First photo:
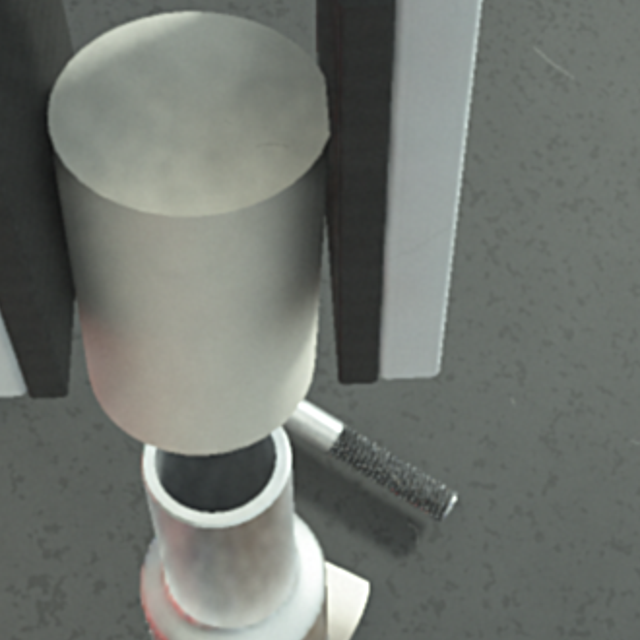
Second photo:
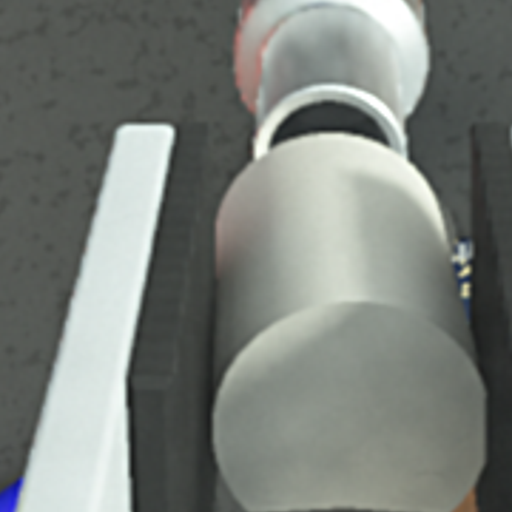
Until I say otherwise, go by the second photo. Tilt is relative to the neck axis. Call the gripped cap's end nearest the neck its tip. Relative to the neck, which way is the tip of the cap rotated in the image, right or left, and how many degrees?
Left, 3 degrees
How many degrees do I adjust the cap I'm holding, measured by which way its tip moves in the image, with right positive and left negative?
3°
